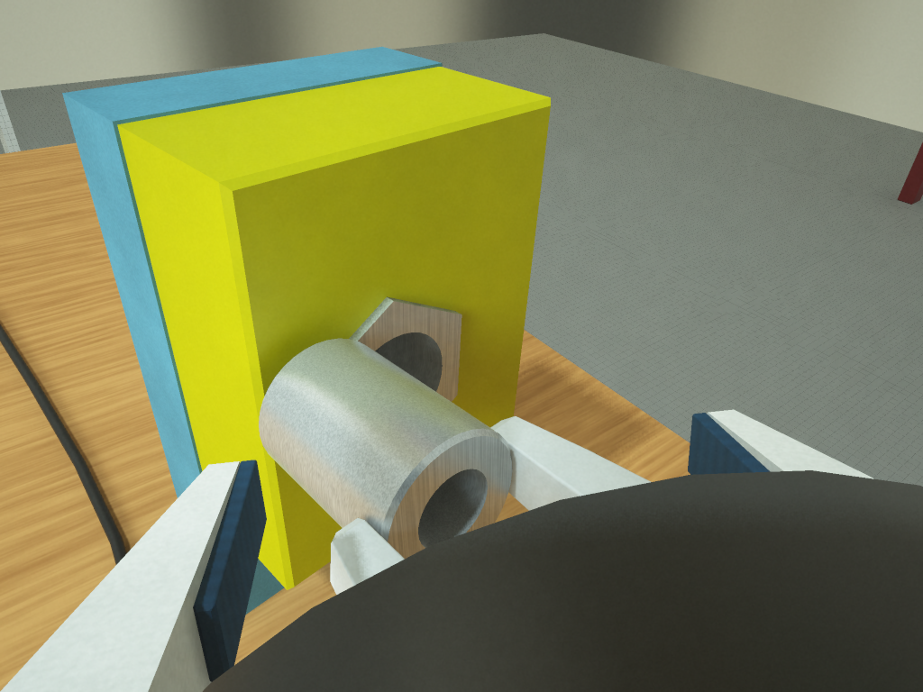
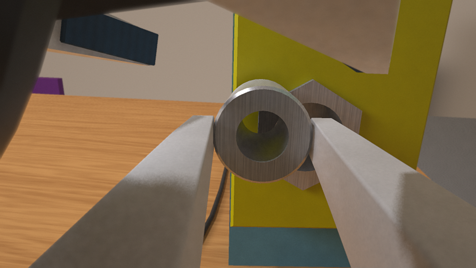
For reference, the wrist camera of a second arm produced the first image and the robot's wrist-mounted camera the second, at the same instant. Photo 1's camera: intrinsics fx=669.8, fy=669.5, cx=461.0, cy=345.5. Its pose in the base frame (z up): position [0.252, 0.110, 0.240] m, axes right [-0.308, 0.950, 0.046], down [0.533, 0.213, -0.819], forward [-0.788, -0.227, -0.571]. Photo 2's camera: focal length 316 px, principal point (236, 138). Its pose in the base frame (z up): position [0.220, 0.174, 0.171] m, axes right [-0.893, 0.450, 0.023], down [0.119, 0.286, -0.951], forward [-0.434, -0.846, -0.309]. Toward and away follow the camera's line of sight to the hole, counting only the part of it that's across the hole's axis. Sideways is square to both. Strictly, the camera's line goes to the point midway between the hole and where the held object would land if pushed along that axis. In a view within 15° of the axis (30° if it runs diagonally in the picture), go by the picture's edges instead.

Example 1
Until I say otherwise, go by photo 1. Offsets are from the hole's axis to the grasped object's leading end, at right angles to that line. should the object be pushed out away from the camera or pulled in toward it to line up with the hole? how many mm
pushed out away from the camera, 25.4 mm

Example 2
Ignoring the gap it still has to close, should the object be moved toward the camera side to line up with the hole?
No

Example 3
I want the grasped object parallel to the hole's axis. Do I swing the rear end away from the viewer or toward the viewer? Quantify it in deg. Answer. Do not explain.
5.9° away

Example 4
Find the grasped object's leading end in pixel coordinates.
(325, 404)

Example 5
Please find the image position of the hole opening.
(394, 392)

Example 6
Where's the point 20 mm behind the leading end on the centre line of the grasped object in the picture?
(373, 444)

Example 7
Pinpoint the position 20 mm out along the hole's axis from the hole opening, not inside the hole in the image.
(444, 428)

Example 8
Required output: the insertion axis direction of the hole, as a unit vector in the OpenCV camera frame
[-0.71, -0.43, 0.55]

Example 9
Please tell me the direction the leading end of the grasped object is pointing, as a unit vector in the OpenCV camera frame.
[-0.67, -0.38, 0.64]

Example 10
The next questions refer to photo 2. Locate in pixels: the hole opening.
(308, 138)

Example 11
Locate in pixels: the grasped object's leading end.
(260, 115)

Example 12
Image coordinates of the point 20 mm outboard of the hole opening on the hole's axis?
(317, 151)

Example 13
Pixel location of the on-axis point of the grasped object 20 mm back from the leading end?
(260, 122)

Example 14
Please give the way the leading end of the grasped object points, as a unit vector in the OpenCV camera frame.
[0.06, -0.23, 0.97]

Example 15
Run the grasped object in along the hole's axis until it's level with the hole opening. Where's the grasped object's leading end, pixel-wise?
(259, 113)

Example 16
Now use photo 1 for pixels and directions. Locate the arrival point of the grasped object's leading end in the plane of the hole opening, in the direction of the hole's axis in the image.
(315, 396)

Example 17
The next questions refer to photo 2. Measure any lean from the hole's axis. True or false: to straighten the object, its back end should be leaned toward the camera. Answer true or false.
false
